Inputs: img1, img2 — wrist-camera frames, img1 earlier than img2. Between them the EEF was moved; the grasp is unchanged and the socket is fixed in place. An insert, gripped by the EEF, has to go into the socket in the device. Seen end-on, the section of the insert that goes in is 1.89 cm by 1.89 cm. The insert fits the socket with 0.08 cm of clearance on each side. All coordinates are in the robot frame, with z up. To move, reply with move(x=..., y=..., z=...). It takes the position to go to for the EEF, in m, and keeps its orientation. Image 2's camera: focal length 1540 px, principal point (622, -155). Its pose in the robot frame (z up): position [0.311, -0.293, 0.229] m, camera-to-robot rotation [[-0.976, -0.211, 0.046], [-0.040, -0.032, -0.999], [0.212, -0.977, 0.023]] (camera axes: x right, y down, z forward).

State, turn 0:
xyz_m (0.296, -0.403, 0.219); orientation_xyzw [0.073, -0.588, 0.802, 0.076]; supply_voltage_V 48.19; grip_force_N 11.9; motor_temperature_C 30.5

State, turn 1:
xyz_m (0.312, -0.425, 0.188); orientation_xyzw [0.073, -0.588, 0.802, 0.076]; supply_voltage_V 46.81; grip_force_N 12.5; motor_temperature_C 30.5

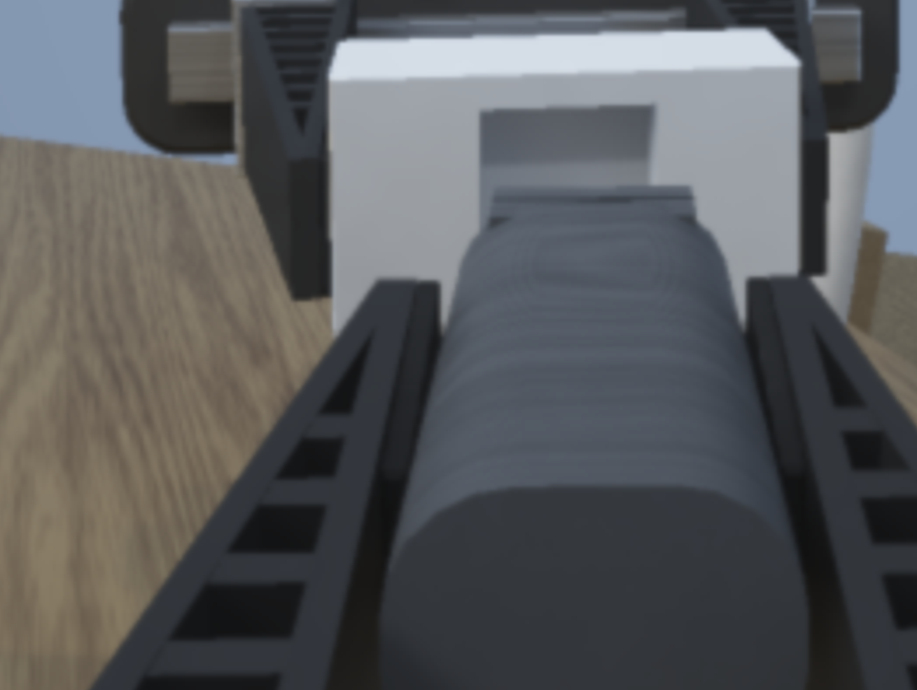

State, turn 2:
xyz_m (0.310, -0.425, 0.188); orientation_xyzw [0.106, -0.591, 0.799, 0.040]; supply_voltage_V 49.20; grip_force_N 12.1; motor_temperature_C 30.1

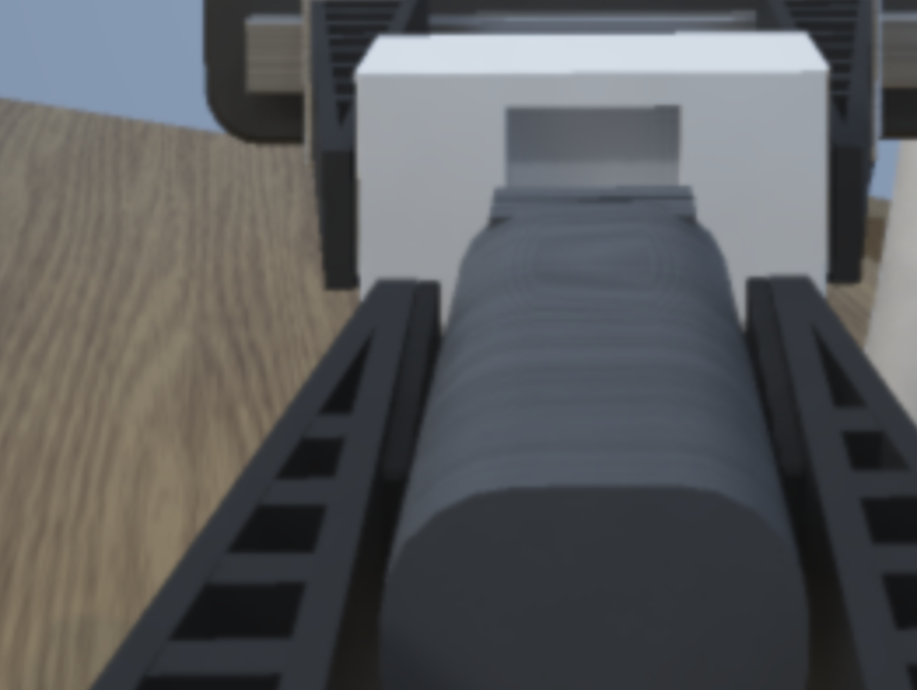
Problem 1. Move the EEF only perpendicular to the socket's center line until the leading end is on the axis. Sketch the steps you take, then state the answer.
Now at (0.310, -0.425, 0.188)
Move by (0.000, 0.000, -0.001)
x: 0.310 + 0.000 = 0.310
y: -0.425 + 0.000 = -0.425
z: 0.188 - 0.001 = 0.187
So: move(x=0.310, y=-0.425, z=0.187)
